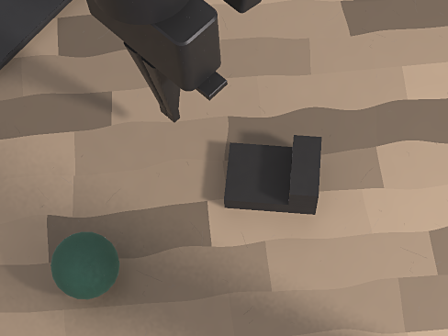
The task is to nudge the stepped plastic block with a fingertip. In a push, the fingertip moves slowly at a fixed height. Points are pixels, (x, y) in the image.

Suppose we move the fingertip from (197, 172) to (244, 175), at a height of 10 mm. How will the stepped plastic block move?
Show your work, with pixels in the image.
In the image, it goes mostly right.
The center of mass is at (281, 176).
The push's line passes through the center of mass.
Pushing right, through the center of mass, slides it with almost no turn.
Answer: It slides along with almost no turn.
